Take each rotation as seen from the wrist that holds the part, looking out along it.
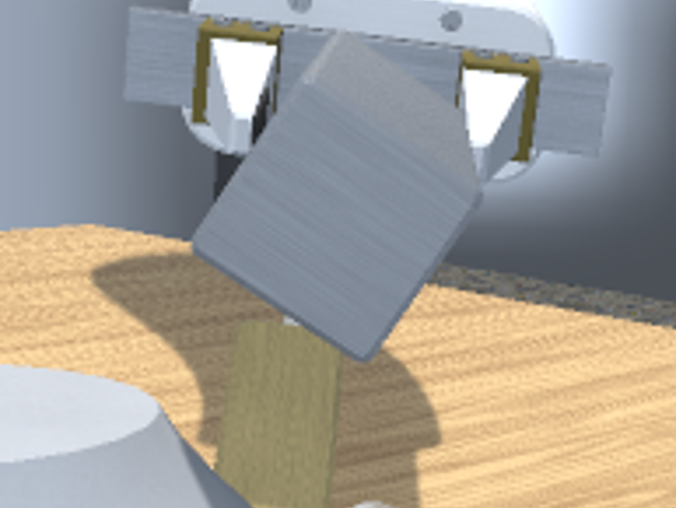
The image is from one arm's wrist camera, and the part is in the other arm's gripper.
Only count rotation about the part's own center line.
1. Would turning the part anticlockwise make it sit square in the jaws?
no
